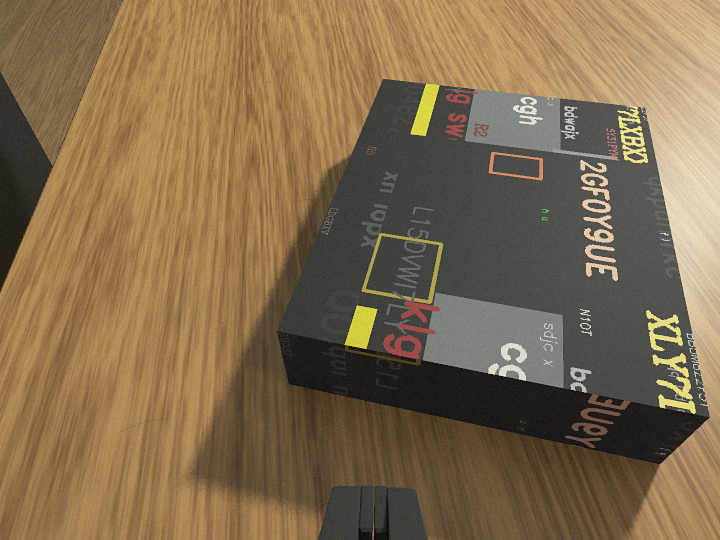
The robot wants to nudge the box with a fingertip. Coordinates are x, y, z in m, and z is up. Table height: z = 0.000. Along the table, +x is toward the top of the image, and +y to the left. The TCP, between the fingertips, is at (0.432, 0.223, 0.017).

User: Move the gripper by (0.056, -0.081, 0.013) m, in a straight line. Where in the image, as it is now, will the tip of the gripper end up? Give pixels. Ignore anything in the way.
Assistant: (695, 244)

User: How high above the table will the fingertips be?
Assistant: 0.030 m

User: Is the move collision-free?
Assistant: No.
